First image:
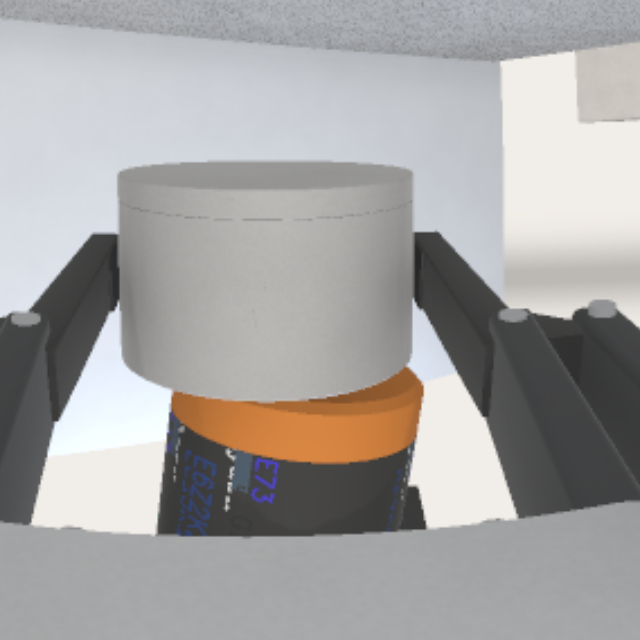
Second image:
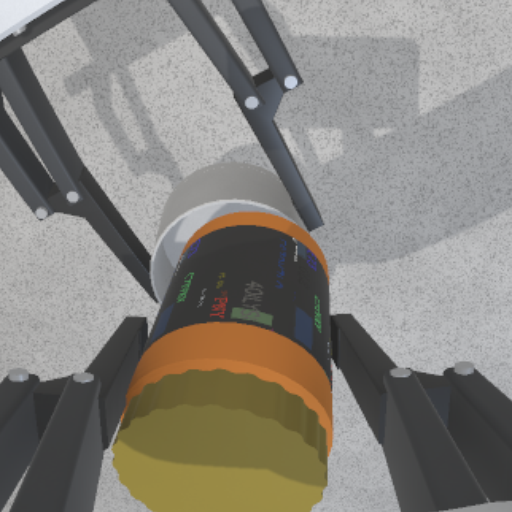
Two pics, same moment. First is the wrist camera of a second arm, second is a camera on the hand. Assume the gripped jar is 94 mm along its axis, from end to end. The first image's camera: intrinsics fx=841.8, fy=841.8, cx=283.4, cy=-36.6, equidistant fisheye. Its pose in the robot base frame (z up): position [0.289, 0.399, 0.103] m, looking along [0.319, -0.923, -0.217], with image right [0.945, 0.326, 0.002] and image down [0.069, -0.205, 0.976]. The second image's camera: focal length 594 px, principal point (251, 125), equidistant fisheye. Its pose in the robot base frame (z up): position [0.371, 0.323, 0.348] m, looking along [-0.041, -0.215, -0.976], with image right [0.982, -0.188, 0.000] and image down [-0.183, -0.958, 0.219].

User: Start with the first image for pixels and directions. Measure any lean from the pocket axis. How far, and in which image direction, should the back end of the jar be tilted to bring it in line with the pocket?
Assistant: 7.4° to the right
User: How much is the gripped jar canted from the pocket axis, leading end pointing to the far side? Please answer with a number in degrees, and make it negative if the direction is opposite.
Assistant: 2.0
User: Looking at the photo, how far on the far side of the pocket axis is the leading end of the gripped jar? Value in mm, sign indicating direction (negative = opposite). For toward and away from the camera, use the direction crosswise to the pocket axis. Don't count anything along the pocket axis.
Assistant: 2
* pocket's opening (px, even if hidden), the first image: (266, 352)
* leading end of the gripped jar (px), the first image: (301, 364)
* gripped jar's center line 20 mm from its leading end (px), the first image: (290, 445)
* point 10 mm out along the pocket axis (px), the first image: (267, 393)
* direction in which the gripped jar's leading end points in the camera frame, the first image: [0.13, -0.98, 0.18]
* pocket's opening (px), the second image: (233, 276)
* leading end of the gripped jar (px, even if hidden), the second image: (253, 275)
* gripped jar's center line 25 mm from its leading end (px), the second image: (246, 314)
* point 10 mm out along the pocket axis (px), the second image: (233, 289)
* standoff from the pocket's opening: 4 mm
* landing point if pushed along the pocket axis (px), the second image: (253, 270)
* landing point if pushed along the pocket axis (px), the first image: (301, 349)
